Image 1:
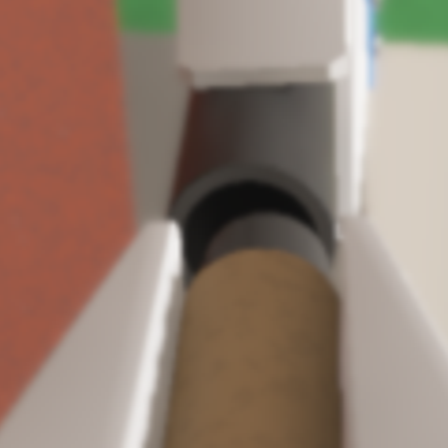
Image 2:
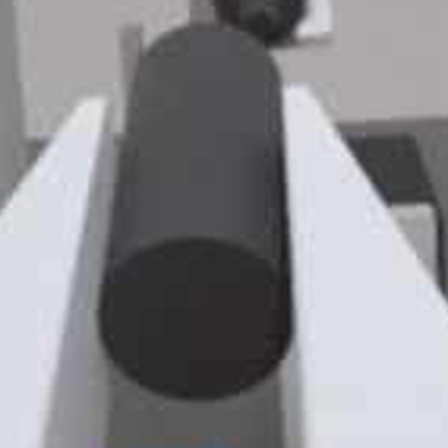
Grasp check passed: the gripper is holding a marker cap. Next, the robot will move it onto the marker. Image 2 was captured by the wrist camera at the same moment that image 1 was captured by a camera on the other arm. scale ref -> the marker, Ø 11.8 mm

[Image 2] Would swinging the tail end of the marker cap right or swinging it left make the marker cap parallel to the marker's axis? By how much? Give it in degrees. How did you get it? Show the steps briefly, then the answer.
Leading end at (206, 91)
30 mm back along its center line: (200, 231)
If it were straight, that would be at (200, 231)
The difference has a component of 0.0 px right
At about 10.87 px/mm, that's 0.0 / 10.87 = 0.0 mm
Its tail end leans asin(0.0 / 30) = 0° that way
So: 0°
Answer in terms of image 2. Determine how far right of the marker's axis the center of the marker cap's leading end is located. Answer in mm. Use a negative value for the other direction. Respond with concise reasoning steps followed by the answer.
Leading end at (206, 91), marker at (259, 25)
Gap along the axis ≈ 11.6 mm
Pushed straight on, it lands at (209, 48)
Its miss has a component of 50.4 px left
Scale that way ≈ 8.62 px/mm
Offset = 50.4 / 8.62 = 5.8 mm
So: -5.8
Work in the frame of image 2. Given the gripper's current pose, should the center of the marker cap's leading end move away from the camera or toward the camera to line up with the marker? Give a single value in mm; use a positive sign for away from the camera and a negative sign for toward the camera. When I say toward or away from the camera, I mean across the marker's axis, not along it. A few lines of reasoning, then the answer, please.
Image 2: leading end at (206, 91), marker at (259, 25)
Image 1: leading end at (249, 242), marker at (268, 240)
Let g be the gap along the axis, d the offset away from image 2's camera, and s the offset to the right in image 2
s ≈ -5.8 mm
In image 2 it looks 7.0 mm out along the axis: 0.39 g + 0.92 d + 0.04 s = 7.0
In image 1 it looks -0.3 mm out along the axis: 0.46 g - 0.17 d + 0.87 s = -0.3
Solving: g = 11.4 mm, d = 3.0 mm
So: -3.0
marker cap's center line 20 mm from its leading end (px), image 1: (257, 155)
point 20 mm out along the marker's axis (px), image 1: (274, 147)
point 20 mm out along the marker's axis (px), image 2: (261, 101)
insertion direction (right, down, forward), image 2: [-0.03, -0.43, 0.90]
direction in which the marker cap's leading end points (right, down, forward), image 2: [-0.03, -0.43, 0.90]
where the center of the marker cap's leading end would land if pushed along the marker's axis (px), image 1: (244, 301)
